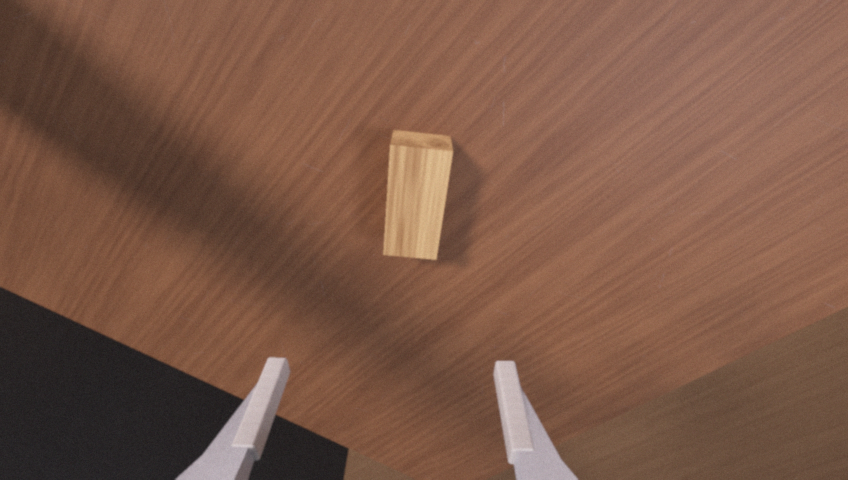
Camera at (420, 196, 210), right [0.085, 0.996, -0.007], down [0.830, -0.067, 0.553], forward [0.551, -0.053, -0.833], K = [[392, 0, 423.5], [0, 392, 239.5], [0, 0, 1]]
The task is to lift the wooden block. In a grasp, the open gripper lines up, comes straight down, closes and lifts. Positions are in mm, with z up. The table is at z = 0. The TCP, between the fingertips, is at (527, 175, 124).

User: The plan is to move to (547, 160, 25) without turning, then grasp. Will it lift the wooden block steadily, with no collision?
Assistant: No.

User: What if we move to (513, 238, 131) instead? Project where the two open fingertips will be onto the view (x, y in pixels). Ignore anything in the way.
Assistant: (479, 344) and (714, 348)

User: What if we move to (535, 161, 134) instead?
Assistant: (243, 408) and (454, 411)
